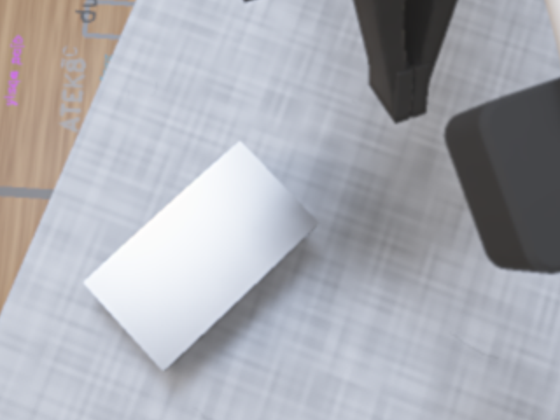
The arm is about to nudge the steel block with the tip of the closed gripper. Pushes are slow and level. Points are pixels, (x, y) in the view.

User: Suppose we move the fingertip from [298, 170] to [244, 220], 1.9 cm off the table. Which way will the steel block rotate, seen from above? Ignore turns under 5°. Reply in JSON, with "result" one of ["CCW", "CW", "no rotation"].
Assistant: {"result": "no rotation"}
